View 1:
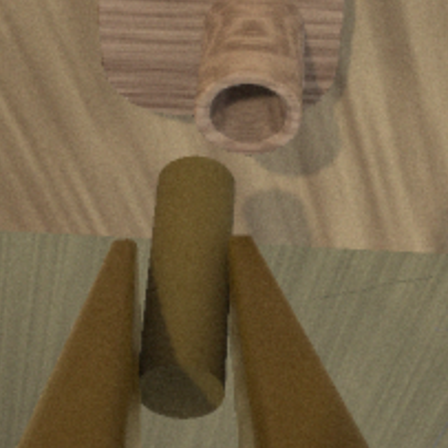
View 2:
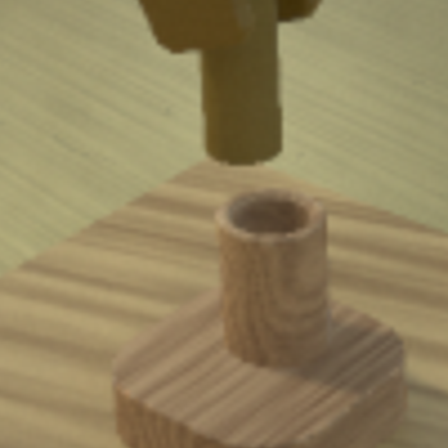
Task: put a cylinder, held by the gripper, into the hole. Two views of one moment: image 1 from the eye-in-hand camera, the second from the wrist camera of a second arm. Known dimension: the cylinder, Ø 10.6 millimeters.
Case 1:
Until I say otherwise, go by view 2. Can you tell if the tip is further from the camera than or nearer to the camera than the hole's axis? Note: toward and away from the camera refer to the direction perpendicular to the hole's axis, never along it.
Nearer

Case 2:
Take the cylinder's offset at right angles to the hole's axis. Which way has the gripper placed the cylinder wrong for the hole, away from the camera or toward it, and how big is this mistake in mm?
Toward the camera, 5.5 mm.
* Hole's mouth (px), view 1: [247, 117]
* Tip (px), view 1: [196, 184]
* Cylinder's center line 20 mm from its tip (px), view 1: [187, 295]
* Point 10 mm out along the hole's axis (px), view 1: [243, 166]
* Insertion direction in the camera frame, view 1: [0.10, -0.76, 0.64]
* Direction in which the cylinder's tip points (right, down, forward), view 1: [0.08, -0.75, 0.65]
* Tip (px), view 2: [243, 147]
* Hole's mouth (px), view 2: [271, 212]
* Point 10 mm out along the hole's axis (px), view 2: [267, 147]
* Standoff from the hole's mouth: 12.8 mm
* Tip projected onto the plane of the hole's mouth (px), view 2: [248, 233]
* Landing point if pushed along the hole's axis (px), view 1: [202, 121]

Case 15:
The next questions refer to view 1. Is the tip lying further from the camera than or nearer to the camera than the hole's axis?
Further
